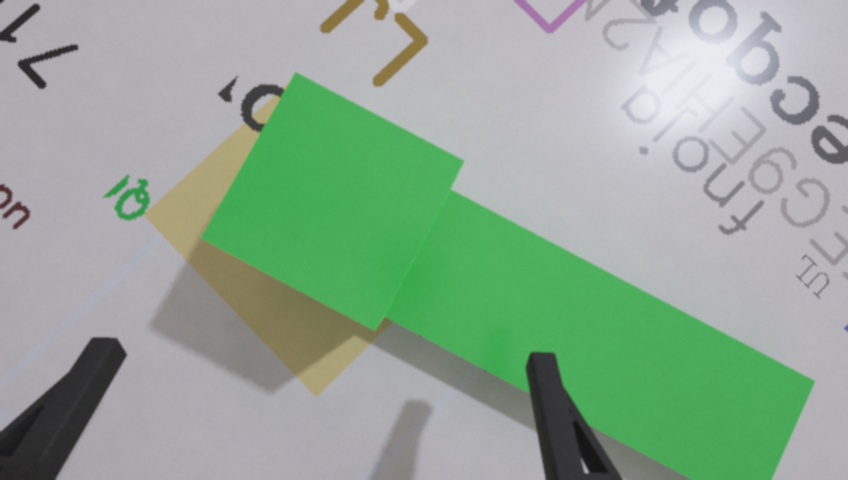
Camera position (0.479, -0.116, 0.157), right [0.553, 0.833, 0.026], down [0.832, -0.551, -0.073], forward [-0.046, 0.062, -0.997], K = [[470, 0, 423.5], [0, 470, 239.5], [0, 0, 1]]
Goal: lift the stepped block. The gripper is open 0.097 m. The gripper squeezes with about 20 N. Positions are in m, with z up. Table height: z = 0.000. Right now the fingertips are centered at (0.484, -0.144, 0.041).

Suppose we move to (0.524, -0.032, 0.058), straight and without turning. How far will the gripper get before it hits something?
About 0.048 m

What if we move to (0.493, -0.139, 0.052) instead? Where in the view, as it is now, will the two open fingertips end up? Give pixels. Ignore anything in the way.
(134, 375) and (580, 390)

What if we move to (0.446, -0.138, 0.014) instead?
(131, 216) and (451, 229)
